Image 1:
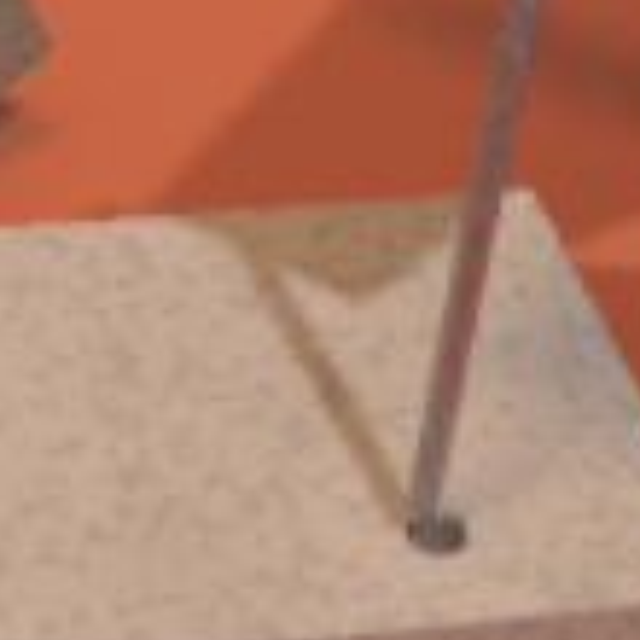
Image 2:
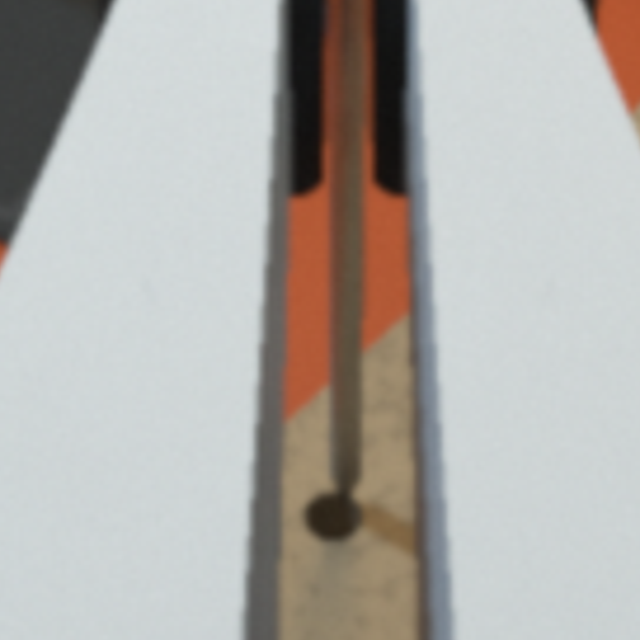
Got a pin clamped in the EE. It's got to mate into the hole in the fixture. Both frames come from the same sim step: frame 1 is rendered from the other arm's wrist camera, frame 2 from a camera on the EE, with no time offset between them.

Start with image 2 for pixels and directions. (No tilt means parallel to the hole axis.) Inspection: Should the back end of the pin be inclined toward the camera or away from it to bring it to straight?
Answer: The back end should be inclined 8.3° away from the camera.

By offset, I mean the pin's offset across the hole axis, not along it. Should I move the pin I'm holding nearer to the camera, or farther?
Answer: I should move it nearer.

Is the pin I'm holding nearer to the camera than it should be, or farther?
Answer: It's farther than it should be.
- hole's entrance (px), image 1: (437, 534)
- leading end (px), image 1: (416, 535)
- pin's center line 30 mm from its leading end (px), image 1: (505, 87)
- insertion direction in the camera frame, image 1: [-0.06, 0.78, 0.62]
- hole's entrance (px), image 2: (333, 516)
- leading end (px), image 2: (345, 500)
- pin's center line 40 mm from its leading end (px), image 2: (347, 116)
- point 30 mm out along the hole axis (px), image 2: (331, 184)
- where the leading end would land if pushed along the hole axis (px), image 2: (345, 502)
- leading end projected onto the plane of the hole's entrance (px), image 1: (416, 537)

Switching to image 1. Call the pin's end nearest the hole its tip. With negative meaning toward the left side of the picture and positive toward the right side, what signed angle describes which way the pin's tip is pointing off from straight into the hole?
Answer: -4.0°

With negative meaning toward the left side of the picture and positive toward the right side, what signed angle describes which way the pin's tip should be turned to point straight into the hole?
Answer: +4.0°

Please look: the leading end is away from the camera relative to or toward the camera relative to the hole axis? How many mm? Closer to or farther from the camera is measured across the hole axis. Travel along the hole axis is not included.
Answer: toward, 1 mm
